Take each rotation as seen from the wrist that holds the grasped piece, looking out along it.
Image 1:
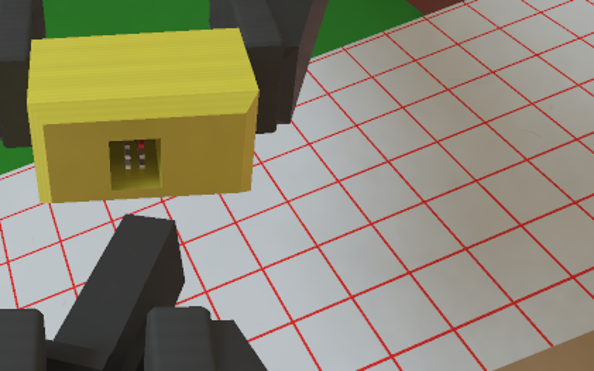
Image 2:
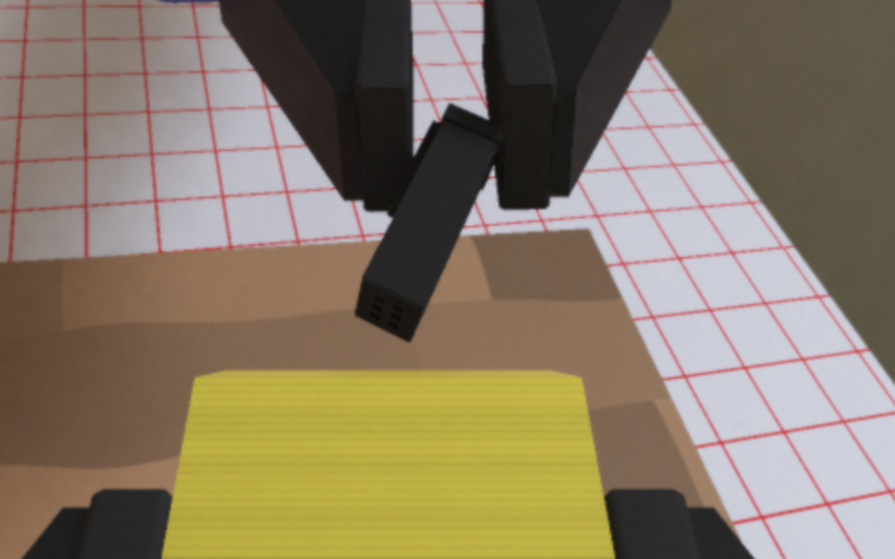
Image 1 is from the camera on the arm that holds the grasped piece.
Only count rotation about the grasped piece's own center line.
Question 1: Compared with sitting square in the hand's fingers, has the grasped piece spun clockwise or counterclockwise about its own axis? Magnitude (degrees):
Counterclockwise, 10.2°

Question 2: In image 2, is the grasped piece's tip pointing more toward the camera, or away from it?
Toward

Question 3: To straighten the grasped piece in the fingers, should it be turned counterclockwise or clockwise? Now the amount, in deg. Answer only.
Clockwise, 10.2°
